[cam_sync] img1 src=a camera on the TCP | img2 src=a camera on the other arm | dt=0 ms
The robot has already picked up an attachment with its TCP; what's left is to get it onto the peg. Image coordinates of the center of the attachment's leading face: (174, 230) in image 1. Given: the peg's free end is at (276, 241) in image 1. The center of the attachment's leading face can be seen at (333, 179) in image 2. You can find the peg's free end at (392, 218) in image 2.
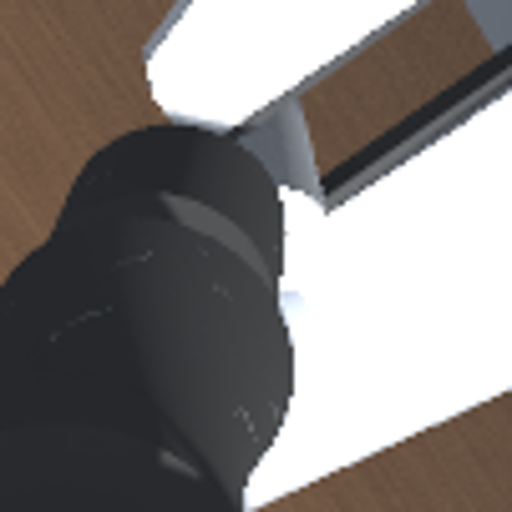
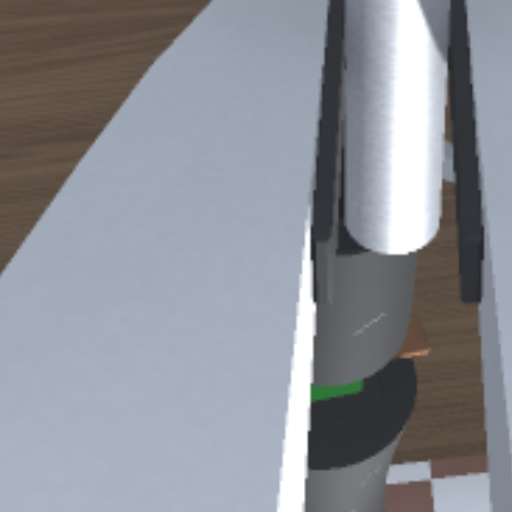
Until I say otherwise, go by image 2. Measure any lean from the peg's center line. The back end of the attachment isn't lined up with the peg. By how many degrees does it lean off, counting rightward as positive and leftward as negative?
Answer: -3°

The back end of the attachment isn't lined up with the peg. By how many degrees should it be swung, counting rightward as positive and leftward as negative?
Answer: +3°

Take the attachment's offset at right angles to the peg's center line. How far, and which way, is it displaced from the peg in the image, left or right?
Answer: 4.6 mm left

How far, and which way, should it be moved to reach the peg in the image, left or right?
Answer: 4.6 mm right

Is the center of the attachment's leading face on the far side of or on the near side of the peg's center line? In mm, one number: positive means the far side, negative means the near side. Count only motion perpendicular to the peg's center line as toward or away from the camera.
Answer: 5.0

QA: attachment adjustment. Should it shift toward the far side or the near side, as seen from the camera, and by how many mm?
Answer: Near side, 5.0 mm

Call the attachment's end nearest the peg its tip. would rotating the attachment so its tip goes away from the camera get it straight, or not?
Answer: yes

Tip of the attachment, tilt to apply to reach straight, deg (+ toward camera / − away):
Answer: -4°
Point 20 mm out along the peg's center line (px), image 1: (292, 337)
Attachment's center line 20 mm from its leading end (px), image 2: (324, 331)
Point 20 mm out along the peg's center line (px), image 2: (388, 387)
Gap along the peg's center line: 0.8 mm
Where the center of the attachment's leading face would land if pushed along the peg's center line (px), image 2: (333, 172)
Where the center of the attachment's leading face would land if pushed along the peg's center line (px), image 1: (174, 227)
